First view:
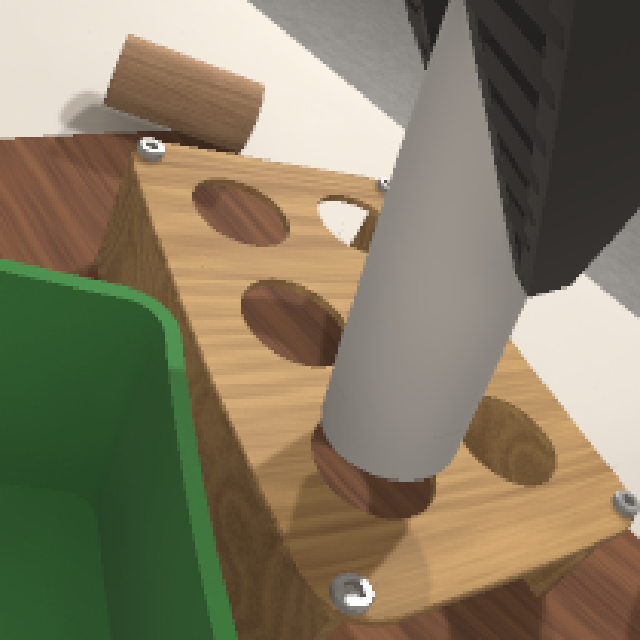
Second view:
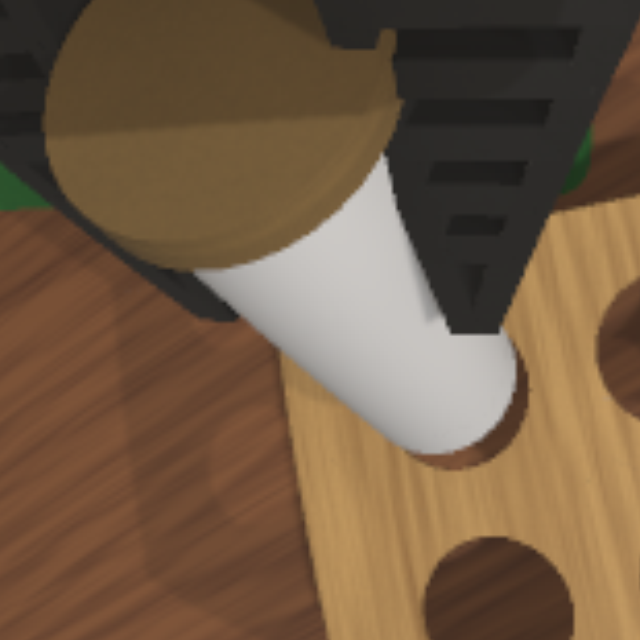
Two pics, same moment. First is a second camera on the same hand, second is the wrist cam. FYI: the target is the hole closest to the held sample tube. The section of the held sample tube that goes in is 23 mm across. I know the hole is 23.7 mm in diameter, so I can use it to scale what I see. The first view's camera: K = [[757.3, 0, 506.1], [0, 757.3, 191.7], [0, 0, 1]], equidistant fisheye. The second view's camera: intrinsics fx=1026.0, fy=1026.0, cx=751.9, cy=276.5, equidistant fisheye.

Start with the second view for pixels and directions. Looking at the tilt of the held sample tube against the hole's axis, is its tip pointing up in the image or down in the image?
down
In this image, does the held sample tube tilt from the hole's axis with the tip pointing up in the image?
no
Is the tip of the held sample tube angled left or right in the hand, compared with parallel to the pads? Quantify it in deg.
left, 4.8 degrees
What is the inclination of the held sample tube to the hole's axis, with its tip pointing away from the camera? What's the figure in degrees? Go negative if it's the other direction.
1.1
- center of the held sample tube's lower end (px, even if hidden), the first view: (388, 430)
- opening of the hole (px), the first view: (375, 462)
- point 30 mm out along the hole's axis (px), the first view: (462, 341)
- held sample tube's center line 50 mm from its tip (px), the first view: (489, 162)
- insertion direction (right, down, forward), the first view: [-0.52, 0.78, 0.34]
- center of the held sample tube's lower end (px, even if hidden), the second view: (437, 375)
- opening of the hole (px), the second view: (452, 390)
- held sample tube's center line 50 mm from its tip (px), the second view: (327, 232)
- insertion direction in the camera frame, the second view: [-0.01, 0.17, 0.98]
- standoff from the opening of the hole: 8.5 mm
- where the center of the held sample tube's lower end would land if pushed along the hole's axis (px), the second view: (453, 379)
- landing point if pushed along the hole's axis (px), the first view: (366, 461)
